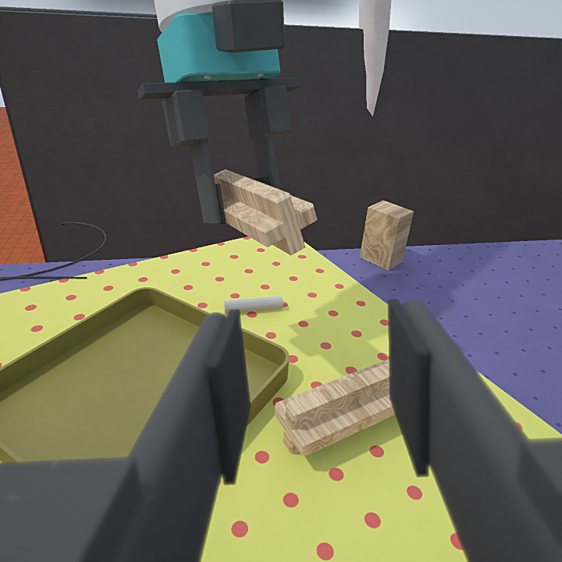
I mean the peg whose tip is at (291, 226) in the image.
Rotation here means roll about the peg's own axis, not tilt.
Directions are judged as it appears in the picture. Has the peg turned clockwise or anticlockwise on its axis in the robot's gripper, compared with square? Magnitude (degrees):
16.6° anticlockwise
